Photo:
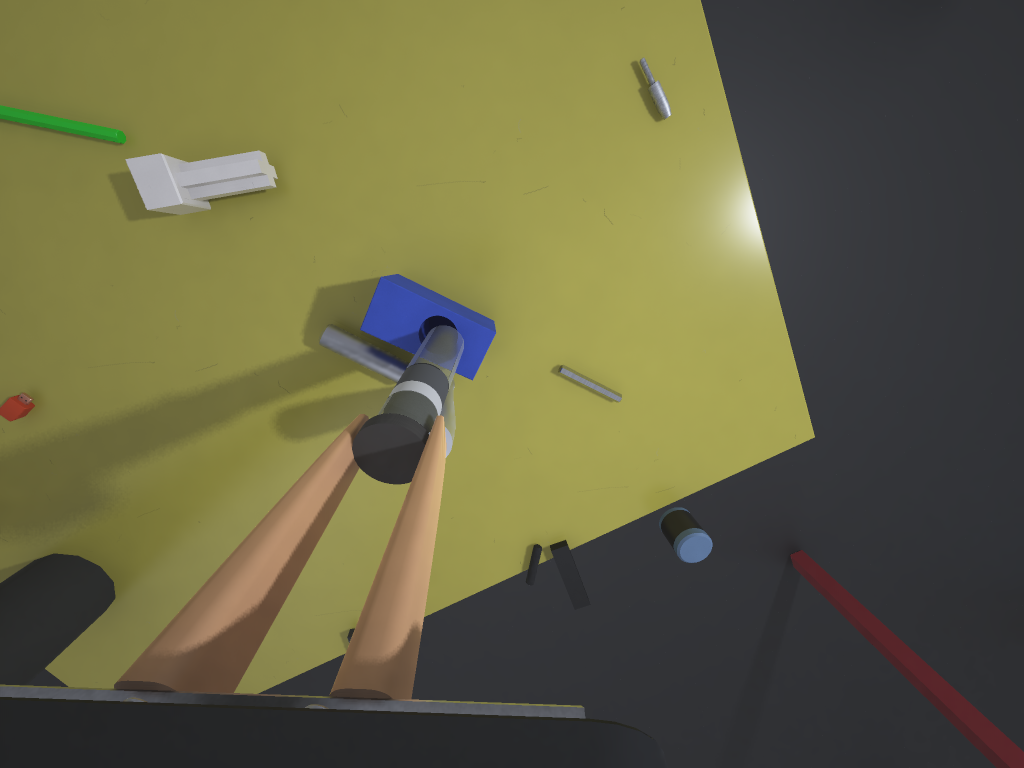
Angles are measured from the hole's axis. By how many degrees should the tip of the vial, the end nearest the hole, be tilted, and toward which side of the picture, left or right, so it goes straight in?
6° to the left
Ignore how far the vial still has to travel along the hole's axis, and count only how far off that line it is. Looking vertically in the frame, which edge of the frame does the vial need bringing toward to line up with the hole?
The top edge
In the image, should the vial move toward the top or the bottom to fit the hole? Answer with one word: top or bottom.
top
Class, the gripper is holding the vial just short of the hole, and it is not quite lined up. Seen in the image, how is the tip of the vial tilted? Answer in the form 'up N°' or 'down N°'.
up 10°
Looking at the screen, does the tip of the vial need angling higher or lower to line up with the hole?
Lower
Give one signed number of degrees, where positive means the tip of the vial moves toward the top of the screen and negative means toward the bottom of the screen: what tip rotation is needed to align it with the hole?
-10
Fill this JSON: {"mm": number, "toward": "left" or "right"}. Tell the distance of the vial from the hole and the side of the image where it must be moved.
{"mm": 4.8, "toward": "left"}
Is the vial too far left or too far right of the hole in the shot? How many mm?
Right, 4.8 mm
